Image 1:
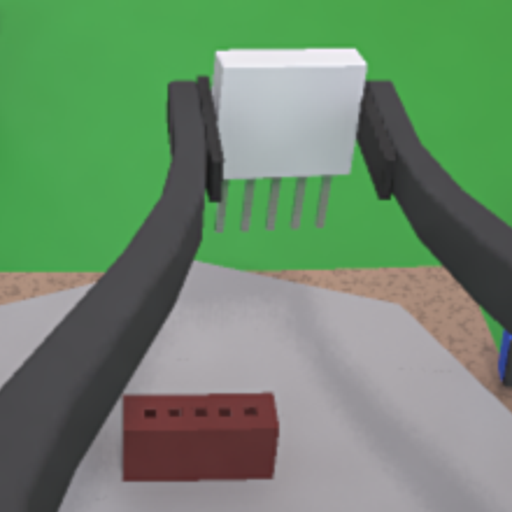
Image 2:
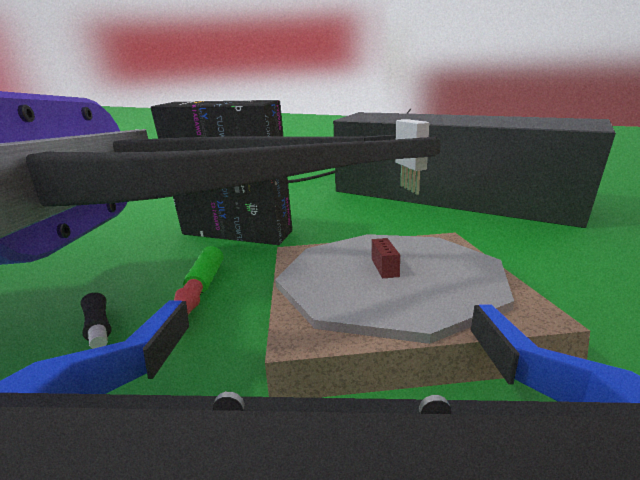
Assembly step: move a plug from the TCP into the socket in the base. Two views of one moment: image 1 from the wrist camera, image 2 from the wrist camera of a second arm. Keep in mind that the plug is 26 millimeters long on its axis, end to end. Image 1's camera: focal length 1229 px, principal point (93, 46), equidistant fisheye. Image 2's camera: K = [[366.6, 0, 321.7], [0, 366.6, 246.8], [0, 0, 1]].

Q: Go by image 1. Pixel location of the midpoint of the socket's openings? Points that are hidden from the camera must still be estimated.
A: (200, 411)
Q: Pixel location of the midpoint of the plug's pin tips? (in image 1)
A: (269, 228)
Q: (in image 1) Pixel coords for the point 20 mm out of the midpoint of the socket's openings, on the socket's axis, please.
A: (207, 298)
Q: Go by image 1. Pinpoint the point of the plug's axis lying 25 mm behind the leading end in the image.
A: (291, 60)
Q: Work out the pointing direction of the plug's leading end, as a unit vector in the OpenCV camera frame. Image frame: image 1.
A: [-0.04, 0.90, 0.43]
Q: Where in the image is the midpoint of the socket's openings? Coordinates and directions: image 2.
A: (384, 246)
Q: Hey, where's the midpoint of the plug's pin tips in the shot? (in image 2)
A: (409, 189)
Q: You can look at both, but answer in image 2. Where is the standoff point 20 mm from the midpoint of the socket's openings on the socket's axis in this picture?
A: (384, 201)
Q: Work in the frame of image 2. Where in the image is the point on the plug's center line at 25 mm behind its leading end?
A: (411, 122)
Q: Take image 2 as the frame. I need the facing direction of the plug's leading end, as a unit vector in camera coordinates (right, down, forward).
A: [0.06, 0.92, 0.39]
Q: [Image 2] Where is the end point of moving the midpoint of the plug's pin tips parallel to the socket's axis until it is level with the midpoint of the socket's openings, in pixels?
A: (407, 251)
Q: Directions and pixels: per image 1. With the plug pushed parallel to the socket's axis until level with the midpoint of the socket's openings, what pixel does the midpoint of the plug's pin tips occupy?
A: (255, 375)
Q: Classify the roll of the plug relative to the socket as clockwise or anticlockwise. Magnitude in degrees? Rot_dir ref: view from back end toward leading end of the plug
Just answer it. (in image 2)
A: Anticlockwise, 7 degrees
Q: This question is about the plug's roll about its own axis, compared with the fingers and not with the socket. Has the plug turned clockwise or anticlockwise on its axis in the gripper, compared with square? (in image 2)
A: Anticlockwise
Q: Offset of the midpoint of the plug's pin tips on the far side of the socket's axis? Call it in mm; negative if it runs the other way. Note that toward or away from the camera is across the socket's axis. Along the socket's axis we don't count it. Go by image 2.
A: -6.3
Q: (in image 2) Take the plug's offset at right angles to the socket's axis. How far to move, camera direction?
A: 6.3 mm away from the camera.
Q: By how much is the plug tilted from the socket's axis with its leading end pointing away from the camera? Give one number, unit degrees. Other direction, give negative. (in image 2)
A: 2
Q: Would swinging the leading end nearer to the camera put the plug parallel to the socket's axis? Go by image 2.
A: Yes
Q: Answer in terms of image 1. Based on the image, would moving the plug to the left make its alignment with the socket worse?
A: No
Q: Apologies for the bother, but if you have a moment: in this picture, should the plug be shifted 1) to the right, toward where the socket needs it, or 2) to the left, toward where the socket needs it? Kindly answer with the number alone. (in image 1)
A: 2
